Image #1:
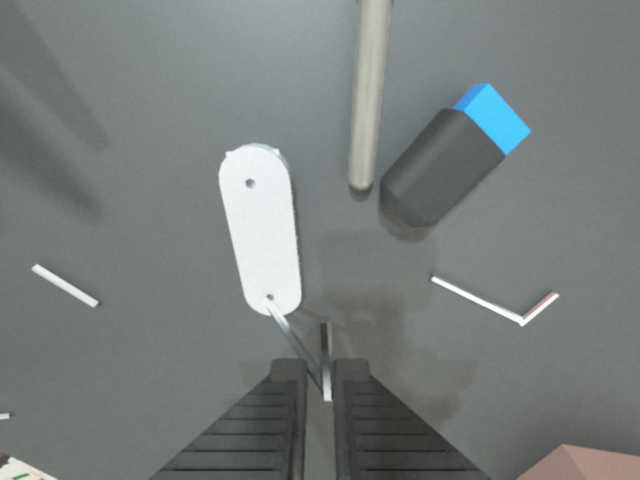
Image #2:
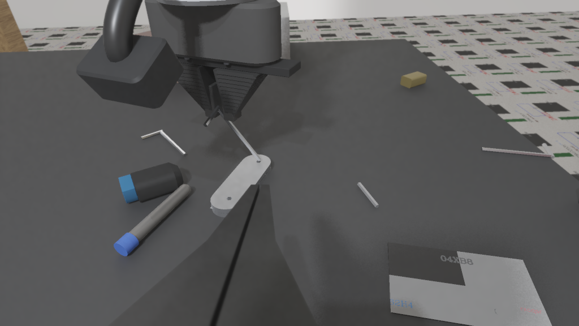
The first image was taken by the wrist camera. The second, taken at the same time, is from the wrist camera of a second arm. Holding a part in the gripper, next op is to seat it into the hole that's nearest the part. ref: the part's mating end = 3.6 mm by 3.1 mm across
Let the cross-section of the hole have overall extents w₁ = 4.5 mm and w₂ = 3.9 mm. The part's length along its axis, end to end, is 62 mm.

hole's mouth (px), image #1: [270, 297]
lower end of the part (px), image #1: [266, 300]
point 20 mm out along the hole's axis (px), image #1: [261, 330]
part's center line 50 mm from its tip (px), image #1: [311, 366]
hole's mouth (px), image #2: [258, 161]
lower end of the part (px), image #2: [259, 160]
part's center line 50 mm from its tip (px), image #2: [225, 118]
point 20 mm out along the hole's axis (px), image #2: [256, 142]
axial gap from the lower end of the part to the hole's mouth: 2.0 mm
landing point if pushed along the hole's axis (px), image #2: [259, 161]
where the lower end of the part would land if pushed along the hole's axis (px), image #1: [267, 297]
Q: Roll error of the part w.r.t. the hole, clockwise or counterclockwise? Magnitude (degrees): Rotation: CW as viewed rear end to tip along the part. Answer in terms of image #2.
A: Can't tell exactly from this view: probably between 20° clockwise and 15° counterclockwise. A closer look or another angle would help.
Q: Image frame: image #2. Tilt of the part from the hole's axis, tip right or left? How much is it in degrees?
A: right, 30°
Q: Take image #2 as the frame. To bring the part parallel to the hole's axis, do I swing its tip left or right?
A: left
